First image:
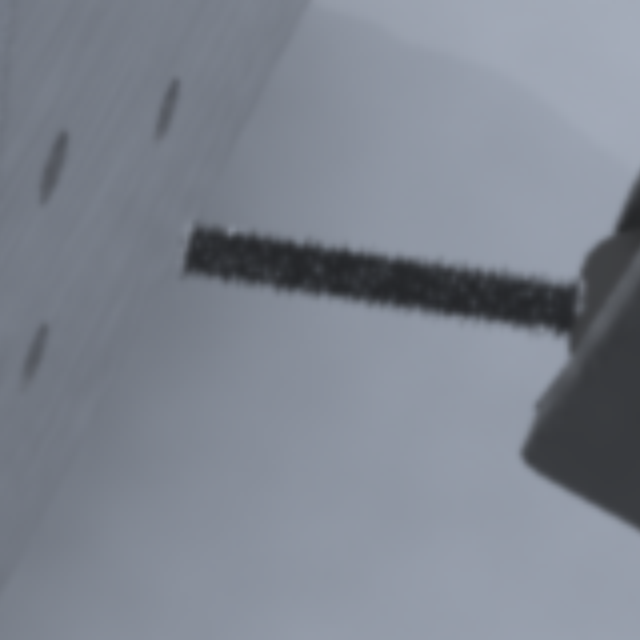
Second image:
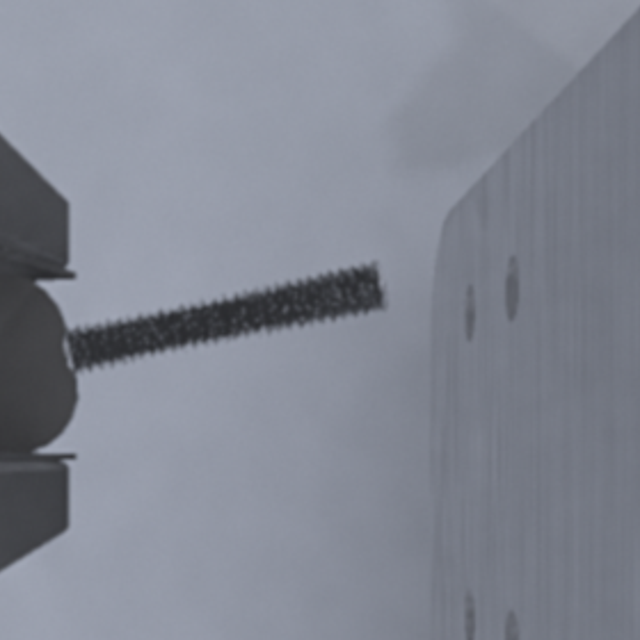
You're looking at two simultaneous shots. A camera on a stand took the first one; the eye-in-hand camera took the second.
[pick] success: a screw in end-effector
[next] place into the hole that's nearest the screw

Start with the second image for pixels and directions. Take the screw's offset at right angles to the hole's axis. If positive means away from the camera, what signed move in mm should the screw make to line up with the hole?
-3 mm
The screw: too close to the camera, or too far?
Too far
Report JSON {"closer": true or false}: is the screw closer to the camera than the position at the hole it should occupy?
{"closer": false}
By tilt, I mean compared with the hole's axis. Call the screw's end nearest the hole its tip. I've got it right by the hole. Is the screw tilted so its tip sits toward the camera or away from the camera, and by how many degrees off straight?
Tip away from the camera, 2°
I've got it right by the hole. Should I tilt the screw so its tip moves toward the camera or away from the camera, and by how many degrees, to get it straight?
Tip toward the camera, 2°
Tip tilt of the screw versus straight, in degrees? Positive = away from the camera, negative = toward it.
+2°
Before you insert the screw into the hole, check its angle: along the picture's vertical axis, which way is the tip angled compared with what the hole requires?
Up
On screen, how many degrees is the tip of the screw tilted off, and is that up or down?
11°, up
